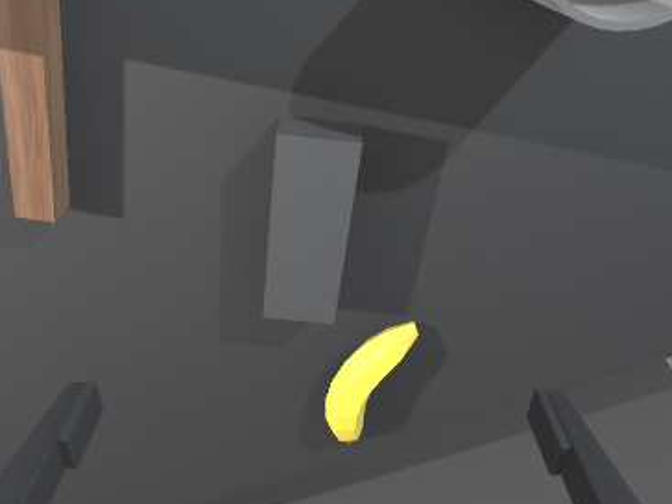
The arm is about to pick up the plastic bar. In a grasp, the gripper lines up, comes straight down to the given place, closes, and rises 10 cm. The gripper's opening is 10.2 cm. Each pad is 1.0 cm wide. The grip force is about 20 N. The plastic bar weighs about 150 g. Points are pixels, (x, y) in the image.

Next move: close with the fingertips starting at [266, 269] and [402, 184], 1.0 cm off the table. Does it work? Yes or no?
No
